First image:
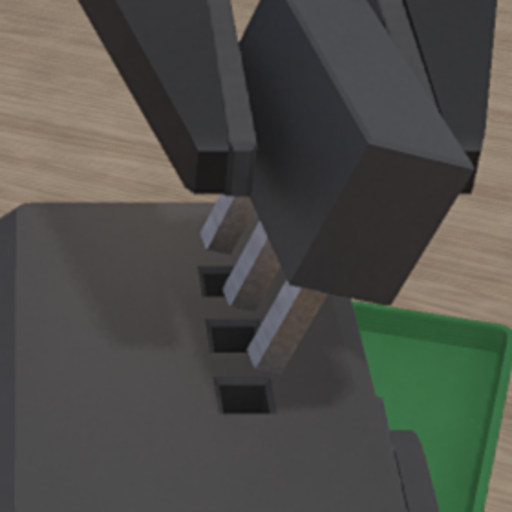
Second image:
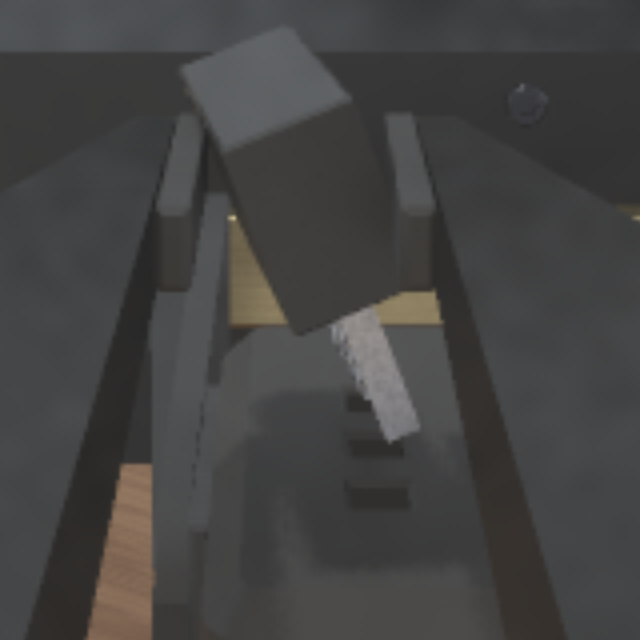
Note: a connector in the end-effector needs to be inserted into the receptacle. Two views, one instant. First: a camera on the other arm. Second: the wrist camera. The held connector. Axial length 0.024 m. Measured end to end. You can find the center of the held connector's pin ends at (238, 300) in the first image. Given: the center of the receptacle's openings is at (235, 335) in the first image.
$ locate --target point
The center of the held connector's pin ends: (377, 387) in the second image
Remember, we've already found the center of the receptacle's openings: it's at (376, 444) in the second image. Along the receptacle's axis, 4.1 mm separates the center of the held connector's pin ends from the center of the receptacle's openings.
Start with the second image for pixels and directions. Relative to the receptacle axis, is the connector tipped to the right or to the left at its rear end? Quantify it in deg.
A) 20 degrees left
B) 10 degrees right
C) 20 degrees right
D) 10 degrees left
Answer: A
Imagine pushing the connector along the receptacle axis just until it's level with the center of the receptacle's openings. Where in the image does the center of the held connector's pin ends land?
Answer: (376, 441)
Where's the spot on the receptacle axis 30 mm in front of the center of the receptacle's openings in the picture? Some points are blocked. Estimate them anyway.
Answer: (379, 32)
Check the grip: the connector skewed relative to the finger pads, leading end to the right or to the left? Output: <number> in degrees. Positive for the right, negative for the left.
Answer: 20
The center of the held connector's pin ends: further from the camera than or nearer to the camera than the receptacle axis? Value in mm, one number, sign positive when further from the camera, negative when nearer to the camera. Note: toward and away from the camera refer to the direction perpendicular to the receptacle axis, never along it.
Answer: 0.4
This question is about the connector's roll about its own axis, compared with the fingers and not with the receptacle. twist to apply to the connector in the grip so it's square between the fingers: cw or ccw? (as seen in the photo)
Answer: cw
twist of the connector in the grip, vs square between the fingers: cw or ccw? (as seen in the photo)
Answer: ccw
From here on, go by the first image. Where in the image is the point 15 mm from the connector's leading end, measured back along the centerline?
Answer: (317, 157)
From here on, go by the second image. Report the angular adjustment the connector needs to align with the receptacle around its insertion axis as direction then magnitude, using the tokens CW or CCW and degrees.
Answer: CW 10
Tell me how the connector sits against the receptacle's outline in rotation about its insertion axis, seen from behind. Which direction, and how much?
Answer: Counterclockwise, 10 degrees
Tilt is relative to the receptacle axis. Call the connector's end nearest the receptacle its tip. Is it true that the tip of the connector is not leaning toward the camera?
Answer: Yes
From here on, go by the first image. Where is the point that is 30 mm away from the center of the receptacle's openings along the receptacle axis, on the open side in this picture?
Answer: (264, 22)
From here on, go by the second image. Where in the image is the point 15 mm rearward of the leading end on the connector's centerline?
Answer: (303, 197)
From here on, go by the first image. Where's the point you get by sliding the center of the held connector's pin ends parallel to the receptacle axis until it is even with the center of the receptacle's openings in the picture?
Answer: (235, 338)
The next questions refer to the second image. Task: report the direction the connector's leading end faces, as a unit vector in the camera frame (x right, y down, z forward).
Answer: [0.35, 0.91, 0.21]
